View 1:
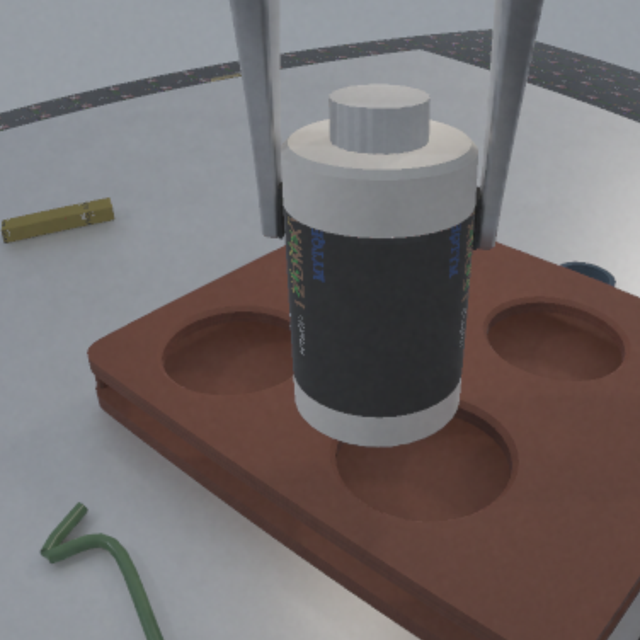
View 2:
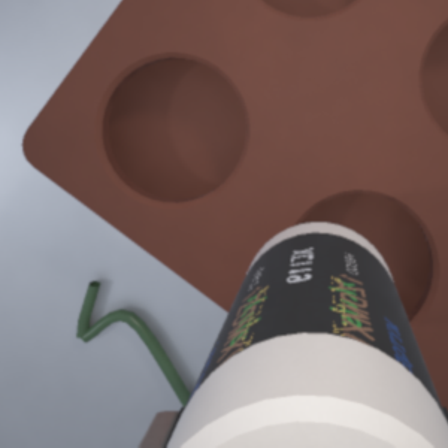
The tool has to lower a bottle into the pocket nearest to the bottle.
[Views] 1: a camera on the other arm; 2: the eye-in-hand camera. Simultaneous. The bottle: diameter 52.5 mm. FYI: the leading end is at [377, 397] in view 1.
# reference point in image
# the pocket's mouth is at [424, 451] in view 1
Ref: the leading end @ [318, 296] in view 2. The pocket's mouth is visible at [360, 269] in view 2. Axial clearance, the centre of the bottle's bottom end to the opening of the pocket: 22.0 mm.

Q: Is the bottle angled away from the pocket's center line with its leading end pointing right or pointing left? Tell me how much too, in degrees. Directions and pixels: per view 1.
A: right, 0.9 degrees
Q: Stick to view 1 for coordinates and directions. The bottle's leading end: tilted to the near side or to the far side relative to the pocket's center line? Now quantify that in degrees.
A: near side, 1.2 degrees
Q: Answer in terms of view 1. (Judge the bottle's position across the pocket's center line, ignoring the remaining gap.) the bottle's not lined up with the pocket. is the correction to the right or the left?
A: to the right
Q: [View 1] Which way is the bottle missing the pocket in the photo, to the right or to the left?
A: It's missing it to the left.
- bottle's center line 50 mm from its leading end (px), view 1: [378, 257]
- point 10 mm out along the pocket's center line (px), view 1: [426, 429]
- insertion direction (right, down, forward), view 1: [0.01, 0.80, 0.60]
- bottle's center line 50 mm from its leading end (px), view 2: [315, 406]
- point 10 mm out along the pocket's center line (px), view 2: [362, 280]
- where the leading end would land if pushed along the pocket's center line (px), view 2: [318, 268]
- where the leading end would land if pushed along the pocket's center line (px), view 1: [375, 448]
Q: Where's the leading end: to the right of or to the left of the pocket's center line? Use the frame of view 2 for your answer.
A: left
